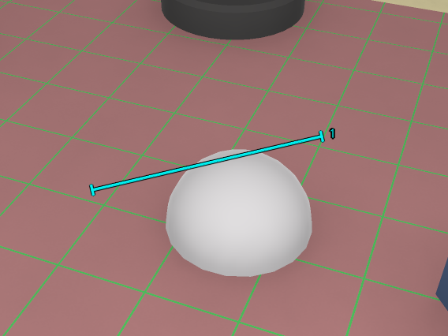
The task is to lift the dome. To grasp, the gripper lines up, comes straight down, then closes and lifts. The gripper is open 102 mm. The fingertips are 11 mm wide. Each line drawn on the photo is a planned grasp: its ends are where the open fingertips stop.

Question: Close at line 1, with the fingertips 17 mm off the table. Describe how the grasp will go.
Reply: It slips out as the fingers close.
